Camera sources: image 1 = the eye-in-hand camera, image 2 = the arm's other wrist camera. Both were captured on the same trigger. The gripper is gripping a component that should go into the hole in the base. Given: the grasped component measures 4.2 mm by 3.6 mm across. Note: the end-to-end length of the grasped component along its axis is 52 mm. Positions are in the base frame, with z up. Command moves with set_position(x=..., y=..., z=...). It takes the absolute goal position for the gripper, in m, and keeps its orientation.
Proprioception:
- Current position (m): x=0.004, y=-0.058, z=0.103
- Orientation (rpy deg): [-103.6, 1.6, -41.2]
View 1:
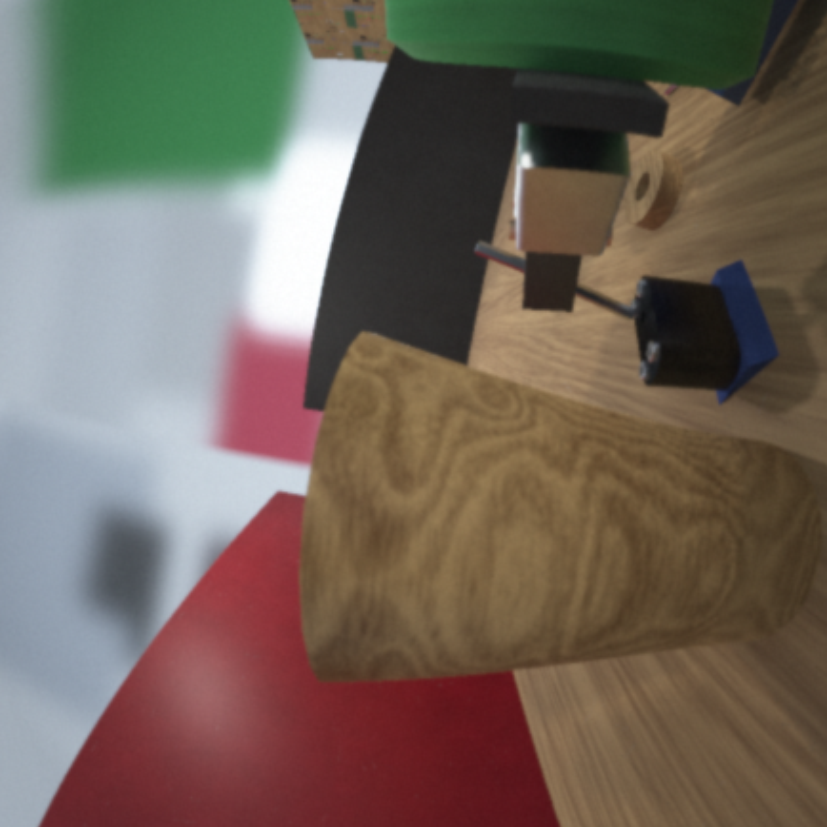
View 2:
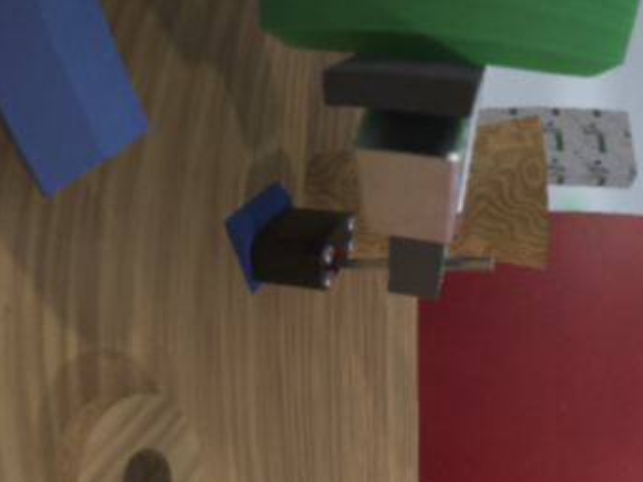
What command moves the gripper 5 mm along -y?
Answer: set_position(x=0.004, y=-0.063, z=0.103)
